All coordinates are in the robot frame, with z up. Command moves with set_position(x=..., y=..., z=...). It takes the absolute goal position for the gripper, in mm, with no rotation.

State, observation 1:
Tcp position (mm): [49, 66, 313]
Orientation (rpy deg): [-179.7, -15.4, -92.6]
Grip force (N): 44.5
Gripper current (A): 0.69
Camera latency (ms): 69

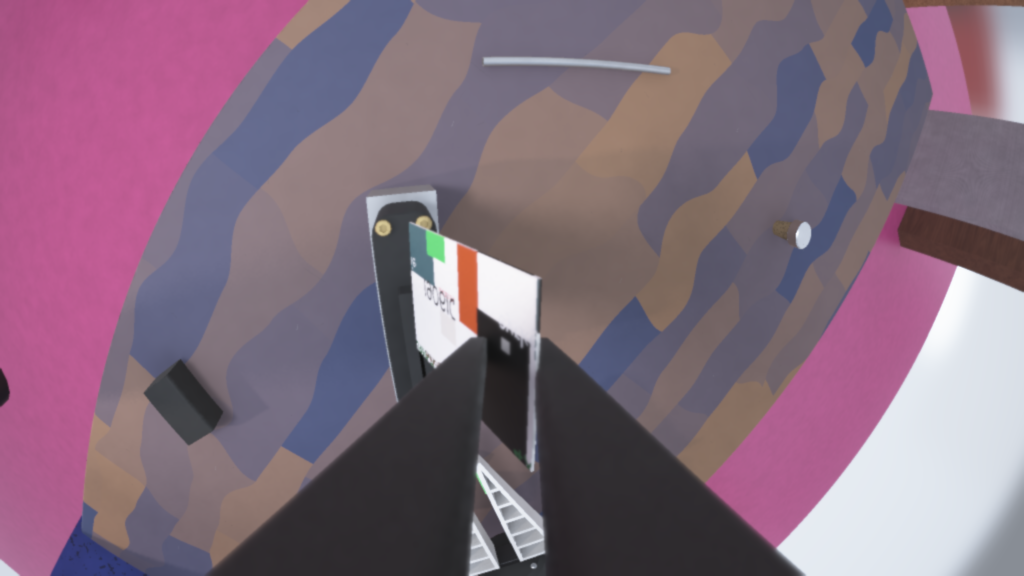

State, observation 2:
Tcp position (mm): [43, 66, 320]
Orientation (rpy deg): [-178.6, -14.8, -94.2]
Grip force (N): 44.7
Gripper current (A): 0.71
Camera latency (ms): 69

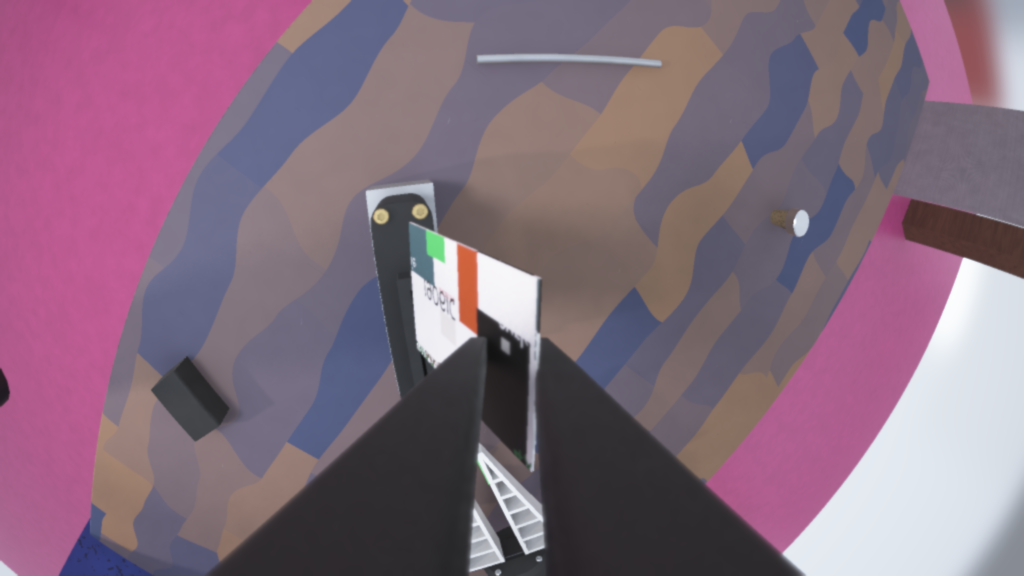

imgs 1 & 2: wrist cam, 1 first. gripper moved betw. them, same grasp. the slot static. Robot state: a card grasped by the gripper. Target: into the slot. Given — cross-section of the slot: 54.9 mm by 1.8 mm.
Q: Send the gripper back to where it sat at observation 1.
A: set_position(x=49, y=66, z=313)
